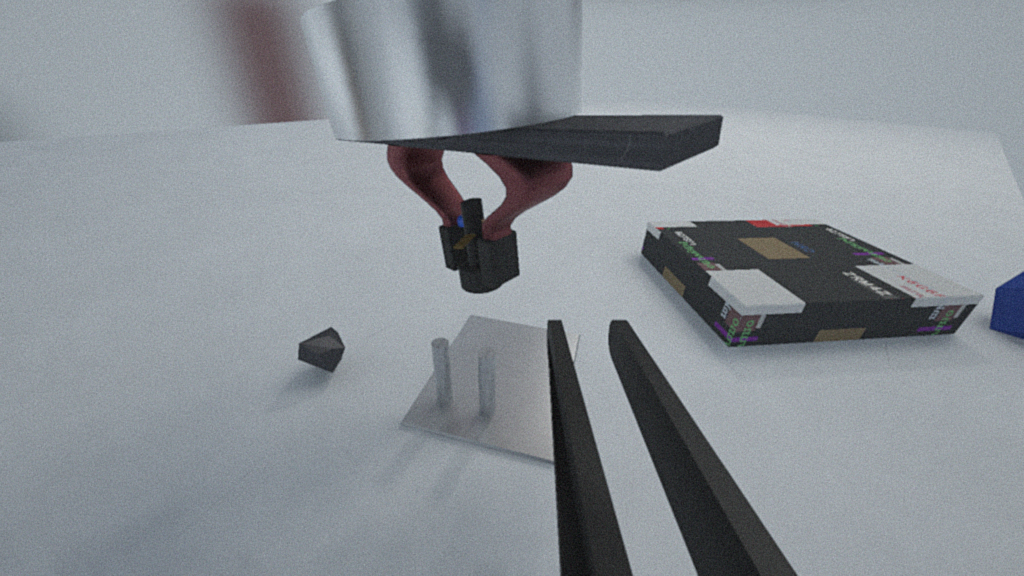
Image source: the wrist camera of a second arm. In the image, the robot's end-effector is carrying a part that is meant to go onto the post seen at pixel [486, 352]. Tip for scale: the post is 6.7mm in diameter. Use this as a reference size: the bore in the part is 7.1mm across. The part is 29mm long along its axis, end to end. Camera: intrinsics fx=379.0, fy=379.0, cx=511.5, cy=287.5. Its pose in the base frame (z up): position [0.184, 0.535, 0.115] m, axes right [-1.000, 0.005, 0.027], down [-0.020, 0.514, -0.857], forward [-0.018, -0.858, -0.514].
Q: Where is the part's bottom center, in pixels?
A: [482, 283]

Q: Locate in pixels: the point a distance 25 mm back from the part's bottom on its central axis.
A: [473, 214]

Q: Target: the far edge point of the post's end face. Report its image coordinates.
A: [486, 346]

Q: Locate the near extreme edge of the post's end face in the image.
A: [486, 358]

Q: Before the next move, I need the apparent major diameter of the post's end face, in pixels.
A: 18 px

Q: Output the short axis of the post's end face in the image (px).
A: 12 px

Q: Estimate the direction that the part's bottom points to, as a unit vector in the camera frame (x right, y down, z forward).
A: [0.08, 0.87, 0.48]

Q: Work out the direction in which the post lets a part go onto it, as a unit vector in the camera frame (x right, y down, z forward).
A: [-0.03, 0.86, 0.51]

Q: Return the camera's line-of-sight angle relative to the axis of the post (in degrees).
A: 49°

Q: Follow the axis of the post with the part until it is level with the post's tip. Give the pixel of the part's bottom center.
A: [483, 338]

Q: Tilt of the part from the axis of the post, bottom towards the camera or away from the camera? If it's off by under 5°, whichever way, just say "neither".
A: neither

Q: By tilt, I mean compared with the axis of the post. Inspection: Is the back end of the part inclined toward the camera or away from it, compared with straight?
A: The back end is inclined 2° away from the camera.

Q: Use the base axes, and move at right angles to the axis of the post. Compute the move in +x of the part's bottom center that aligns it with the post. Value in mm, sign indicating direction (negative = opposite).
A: -1.6

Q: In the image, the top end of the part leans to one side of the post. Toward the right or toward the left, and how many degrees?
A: Toward the left, 6°

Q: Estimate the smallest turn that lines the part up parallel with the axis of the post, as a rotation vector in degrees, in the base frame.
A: [-2, -6, 0]

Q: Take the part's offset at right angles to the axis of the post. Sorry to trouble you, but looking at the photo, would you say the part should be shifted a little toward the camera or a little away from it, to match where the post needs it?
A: toward

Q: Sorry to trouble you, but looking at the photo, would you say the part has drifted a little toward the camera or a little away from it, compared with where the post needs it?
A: away

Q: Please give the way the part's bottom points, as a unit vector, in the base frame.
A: [-0.11, 0.04, -0.99]

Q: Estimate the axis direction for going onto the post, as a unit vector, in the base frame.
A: [0.00, 0.00, -1.00]
